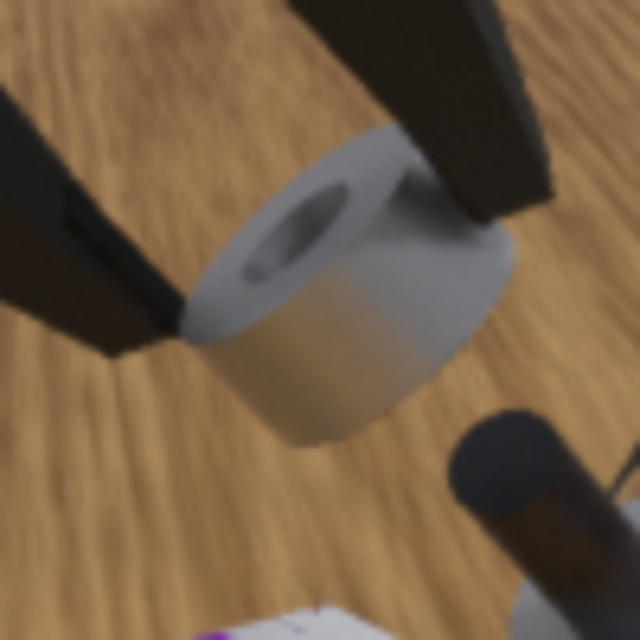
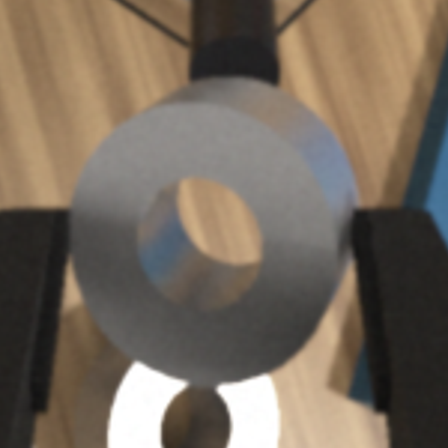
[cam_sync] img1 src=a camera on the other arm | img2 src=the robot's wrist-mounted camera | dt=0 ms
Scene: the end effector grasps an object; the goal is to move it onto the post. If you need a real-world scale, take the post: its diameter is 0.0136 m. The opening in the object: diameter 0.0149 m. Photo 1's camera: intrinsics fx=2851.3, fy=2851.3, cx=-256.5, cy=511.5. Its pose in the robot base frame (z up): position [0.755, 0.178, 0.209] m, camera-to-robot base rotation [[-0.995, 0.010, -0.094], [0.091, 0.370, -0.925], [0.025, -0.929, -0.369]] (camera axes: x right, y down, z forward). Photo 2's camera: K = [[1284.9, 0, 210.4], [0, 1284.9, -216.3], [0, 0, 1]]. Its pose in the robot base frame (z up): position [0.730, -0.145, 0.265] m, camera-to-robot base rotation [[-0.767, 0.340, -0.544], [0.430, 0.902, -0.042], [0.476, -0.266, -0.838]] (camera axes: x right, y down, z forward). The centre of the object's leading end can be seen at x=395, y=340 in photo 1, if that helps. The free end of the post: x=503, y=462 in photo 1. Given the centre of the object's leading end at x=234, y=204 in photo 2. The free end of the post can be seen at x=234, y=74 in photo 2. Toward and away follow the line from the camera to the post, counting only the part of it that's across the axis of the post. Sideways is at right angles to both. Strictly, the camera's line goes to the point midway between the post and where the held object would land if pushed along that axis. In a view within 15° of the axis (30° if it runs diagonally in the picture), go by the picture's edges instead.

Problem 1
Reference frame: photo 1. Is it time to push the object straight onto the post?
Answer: No. Swing the object's back end 3 degrees right and 30 degrees to the near side, pivoting on its leading end. Move the object 0.7 mm to the near side. Then push it straight on.
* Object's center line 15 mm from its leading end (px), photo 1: x=302, y=242
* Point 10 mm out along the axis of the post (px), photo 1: x=467, y=420
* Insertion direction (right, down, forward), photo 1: [0.58, 0.45, 0.68]
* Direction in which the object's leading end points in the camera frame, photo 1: [0.71, 0.67, 0.22]
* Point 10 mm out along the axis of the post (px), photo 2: x=235, y=118
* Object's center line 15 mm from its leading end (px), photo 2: x=201, y=240
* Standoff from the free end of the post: 27.4 mm
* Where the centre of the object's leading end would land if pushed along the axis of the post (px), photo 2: x=231, y=71
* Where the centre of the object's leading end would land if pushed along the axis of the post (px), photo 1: x=498, y=459
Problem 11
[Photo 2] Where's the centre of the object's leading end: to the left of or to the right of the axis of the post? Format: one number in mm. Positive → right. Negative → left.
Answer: -0.5
